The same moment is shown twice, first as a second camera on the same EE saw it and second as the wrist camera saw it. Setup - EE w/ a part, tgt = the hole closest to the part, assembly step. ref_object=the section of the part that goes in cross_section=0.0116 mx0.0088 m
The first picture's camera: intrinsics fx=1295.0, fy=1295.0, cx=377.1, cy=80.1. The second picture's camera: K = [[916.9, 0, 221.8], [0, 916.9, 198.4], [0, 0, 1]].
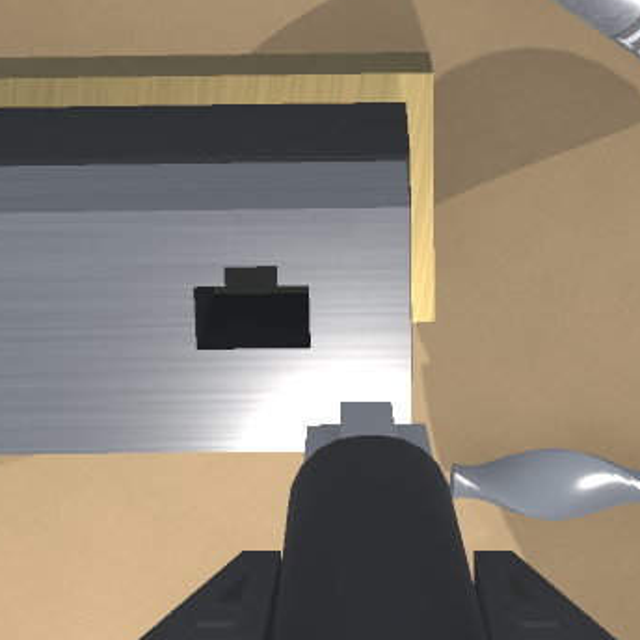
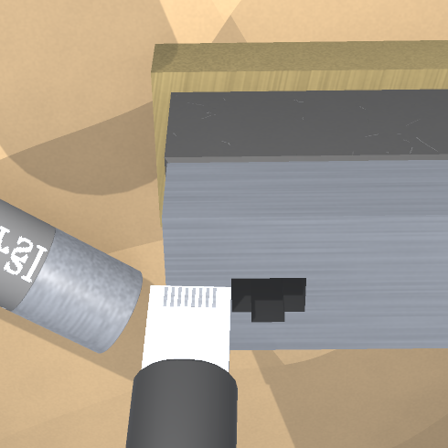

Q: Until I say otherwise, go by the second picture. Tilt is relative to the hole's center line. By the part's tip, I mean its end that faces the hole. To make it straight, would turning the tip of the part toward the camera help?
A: No

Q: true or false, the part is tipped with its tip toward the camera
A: true

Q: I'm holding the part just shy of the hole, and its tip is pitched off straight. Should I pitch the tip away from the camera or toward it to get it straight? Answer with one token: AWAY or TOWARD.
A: AWAY

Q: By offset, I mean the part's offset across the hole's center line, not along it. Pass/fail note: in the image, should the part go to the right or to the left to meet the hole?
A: To the right

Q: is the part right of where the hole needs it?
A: no

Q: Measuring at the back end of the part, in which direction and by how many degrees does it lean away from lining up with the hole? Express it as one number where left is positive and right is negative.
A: +2°

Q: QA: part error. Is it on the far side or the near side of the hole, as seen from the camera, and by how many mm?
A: Near side, 9.5 mm

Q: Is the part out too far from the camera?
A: No
